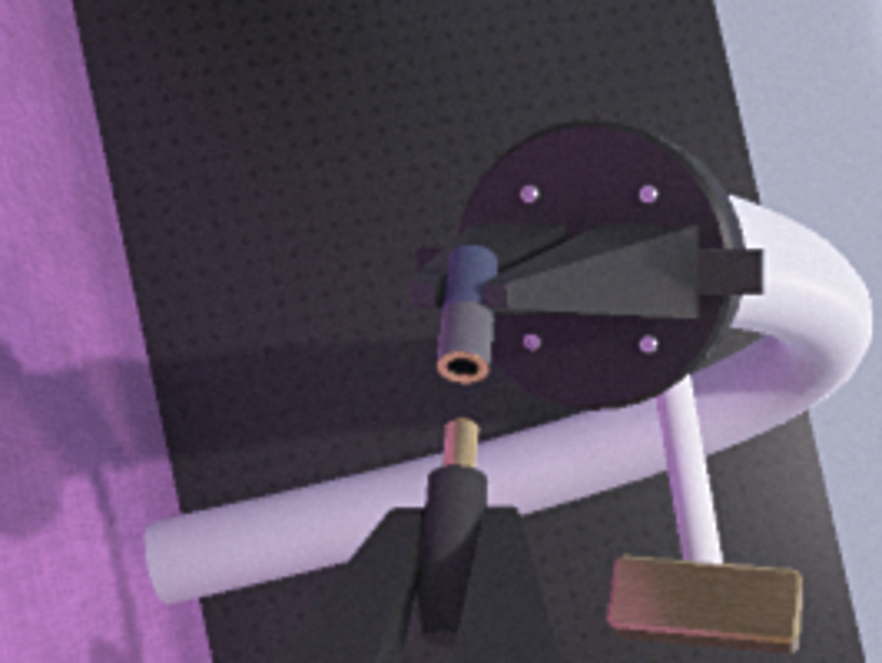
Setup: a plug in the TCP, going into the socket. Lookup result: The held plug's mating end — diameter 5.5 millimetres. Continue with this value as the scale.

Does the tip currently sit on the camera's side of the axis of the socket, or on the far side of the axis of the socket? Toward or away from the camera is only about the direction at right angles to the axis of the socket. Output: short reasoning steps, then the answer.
Tip at (462, 424), socket at (463, 367)
Gap along the axis ≈ 16.5 mm
Pushed straight in, it lands at (469, 349)
Its miss has a component of 18.6 px towards the camera
Scale that way ≈ 3.28 px/mm
Offset = 18.6 / 3.28 = 5.7 mm
Final answer: camera's side

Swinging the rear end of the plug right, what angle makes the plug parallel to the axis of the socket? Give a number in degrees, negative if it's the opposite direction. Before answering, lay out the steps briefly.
Tip at (462, 424)
30 mm back along its center line: (449, 583)
If it were straight, that would be at (447, 580)
The difference has a component of 2.0 px right
At about 6.43 px/mm, that's 2.0 / 6.43 = 0.3 mm
Its rear end leans asin(0.3 / 30) = 1° that way, so its tip points left
Final answer: -1

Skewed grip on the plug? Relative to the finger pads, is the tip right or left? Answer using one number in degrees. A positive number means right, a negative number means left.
0

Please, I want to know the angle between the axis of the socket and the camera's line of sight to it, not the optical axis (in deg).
53

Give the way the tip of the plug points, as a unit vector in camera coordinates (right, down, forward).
[-0.04, -0.85, 0.53]
